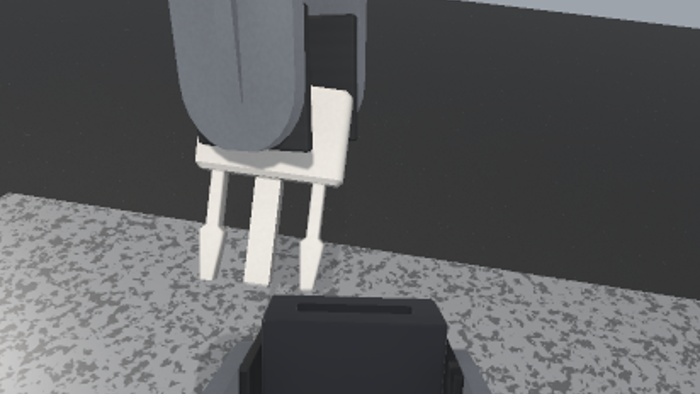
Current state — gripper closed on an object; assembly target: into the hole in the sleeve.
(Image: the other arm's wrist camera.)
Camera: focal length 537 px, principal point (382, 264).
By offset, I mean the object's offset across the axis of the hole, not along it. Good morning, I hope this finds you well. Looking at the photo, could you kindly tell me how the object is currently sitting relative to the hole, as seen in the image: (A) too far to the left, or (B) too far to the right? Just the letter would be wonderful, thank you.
A

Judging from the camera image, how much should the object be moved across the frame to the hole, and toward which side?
20 mm toward the right

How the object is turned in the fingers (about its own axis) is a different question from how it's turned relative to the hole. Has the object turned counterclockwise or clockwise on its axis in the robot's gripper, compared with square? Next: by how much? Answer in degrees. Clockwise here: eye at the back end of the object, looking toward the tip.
Counterclockwise, 24°

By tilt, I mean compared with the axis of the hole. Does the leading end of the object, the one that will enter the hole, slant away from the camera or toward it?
toward

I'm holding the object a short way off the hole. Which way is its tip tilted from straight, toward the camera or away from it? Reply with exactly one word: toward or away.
toward

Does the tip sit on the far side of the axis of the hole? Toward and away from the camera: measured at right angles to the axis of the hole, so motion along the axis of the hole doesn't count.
No

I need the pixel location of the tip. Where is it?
(257, 284)

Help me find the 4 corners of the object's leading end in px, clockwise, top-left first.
(199, 278), (205, 276), (313, 290), (311, 292)

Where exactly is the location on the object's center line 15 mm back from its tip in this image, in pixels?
(266, 208)

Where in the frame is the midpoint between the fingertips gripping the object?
(281, 142)

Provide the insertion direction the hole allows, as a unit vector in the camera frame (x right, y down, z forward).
[-0.05, 0.97, 0.24]

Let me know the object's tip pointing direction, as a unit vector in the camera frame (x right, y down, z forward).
[-0.13, 0.99, 0.06]

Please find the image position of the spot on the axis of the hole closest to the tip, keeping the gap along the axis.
(356, 278)

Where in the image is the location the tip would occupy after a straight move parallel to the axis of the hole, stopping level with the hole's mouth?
(257, 317)

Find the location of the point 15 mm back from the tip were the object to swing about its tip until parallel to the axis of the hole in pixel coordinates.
(257, 208)
